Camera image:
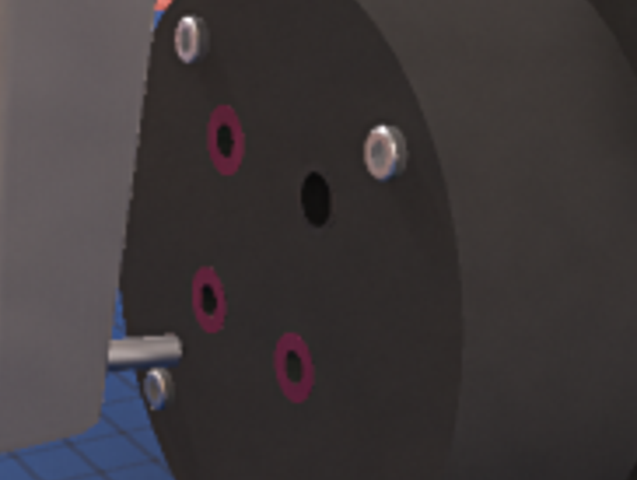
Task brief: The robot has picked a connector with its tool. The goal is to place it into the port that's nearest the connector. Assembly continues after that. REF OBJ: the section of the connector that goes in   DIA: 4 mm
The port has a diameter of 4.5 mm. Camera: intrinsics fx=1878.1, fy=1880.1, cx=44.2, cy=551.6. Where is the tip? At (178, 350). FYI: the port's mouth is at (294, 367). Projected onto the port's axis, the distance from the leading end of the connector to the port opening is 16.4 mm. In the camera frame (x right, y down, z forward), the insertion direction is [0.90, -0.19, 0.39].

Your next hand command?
Swing the connector's back end 4° down in the image, pivoting on its tip. Move the connector 0.005 m down in the image. Then push it straight in.
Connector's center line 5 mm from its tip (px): (142, 353)
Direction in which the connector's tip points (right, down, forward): [0.92, -0.12, 0.37]
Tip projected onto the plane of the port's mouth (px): (288, 332)
